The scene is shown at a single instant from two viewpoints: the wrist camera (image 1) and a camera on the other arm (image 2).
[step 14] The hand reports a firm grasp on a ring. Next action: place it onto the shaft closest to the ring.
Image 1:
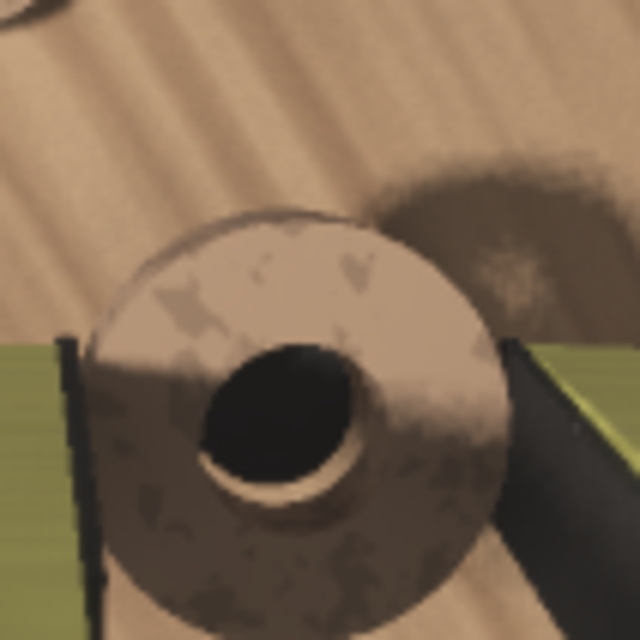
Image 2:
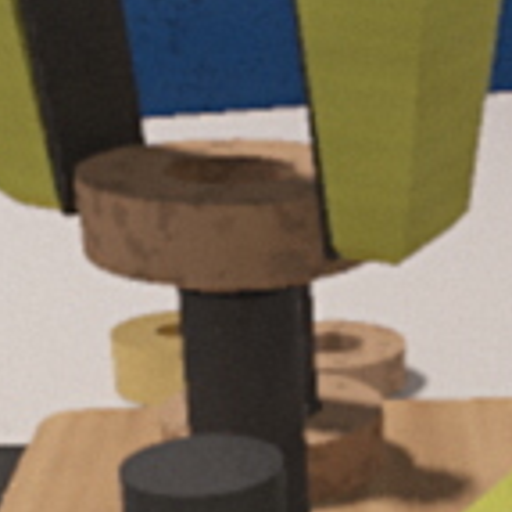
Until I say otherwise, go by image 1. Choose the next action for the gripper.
It's lined up and straight, so slide it straight on.
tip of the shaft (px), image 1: [272, 406]
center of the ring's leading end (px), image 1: [279, 414]
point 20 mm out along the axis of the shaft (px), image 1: [324, 482]
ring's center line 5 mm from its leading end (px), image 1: [291, 431]
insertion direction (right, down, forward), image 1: [0.00, -0.22, 0.97]
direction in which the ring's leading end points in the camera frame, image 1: [0.00, -0.22, 0.97]
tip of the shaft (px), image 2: [237, 281]
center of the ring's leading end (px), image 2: [236, 248]
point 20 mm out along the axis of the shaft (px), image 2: [223, 68]
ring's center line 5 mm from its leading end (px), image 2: [233, 196]
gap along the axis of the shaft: 3.2 mm
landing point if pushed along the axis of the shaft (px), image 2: [238, 280]
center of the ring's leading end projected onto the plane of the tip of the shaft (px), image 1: [272, 403]
